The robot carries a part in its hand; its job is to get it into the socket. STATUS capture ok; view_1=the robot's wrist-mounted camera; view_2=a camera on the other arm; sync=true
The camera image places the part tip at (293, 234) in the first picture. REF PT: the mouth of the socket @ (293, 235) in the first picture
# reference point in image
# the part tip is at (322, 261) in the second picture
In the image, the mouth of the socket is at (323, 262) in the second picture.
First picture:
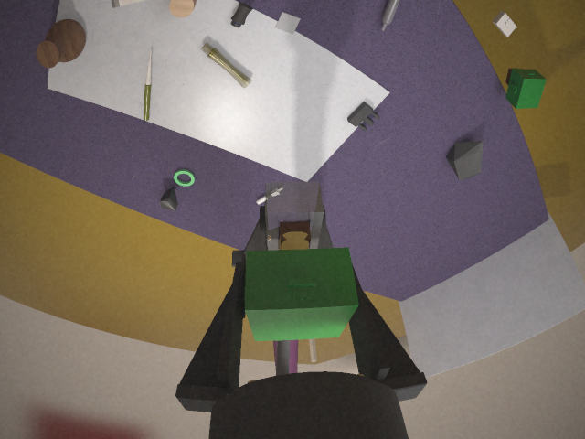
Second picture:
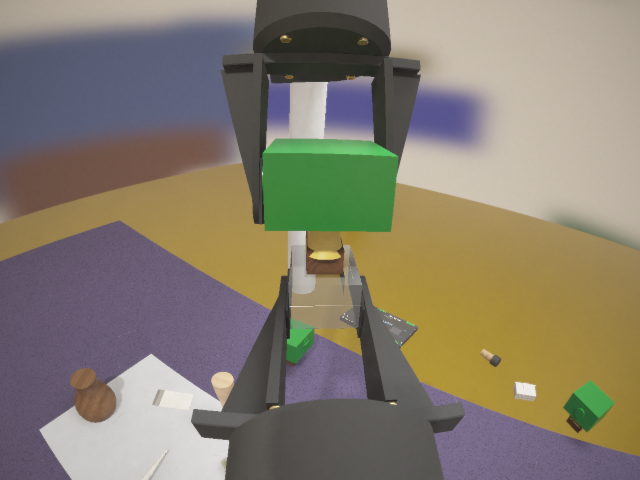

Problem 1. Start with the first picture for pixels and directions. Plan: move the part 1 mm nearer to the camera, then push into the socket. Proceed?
Not yet. That move goes the wrong way. Move the part 1 mm further from the camera. Then push it straight in.
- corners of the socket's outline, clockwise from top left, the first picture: (277, 220), (310, 220), (306, 248), (278, 248)
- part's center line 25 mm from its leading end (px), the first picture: (295, 272)
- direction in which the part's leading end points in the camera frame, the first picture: [-0.05, -0.79, 0.61]
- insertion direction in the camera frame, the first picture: [-0.04, -0.79, 0.61]
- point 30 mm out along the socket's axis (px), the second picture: (324, 203)
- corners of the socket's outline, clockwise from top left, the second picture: (304, 250), (338, 250), (344, 277), (304, 277)
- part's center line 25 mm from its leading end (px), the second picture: (324, 213)
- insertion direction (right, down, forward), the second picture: [-0.02, 0.92, 0.39]
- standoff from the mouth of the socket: 0 mm
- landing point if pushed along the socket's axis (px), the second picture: (322, 262)
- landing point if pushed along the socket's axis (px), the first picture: (293, 234)
